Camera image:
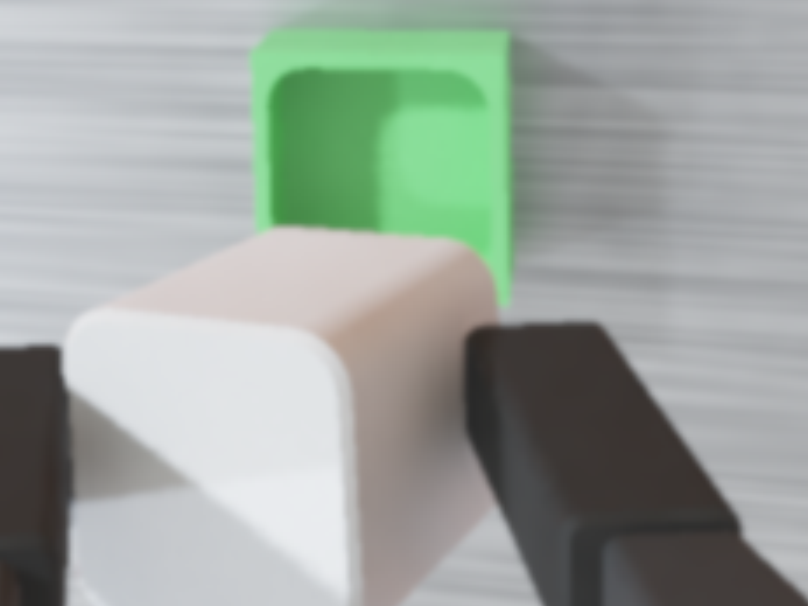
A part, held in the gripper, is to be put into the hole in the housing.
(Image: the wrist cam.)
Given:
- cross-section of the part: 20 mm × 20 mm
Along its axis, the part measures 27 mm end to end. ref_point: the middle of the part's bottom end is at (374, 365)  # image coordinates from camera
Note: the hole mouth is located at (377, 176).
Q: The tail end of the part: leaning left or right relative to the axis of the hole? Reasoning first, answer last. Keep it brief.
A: Leading end at (374, 365)
20 mm back along its center line: (252, 449)
If it were straight, that would be at (337, 482)
The difference has a component of 90.9 px left
At about 16.16 px/mm, that's 90.9 / 16.16 = 5.6 mm
Its tail end leans asin(5.6 / 20) = 16° that way, so its leading end points right
Final answer: left

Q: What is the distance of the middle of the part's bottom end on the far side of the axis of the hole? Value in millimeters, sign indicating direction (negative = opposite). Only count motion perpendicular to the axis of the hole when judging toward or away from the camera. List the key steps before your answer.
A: Leading end at (374, 365), hole at (377, 176)
Gap along the axis ≈ 33.0 mm
Pushed straight in, it lands at (416, 235)
Its miss has a component of 39.2 px away from the camera
Scale that way ≈ 10.31 px/mm
Offset = 39.2 / 10.31 = 3.8 mm
Final answer: 3.8

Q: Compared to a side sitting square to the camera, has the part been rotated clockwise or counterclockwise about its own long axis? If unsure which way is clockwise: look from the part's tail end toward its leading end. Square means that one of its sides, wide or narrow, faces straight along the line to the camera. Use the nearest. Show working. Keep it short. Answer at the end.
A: Across its leading end, its midline runs from (368, 239) to (381, 491)
Square to the camera, that would run from (302, 258) to (451, 478)
So it's rolled about 36° clockwise
Final answer: clockwise

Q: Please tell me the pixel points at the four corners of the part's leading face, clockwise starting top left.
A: (255, 231), (490, 248), (504, 511), (268, 473)

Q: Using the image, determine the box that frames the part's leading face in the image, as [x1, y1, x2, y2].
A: [255, 231, 504, 511]

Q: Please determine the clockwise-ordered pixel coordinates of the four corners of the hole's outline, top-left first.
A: (265, 66), (488, 70), (492, 290), (272, 278)

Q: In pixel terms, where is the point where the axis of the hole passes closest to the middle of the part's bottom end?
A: (326, 291)
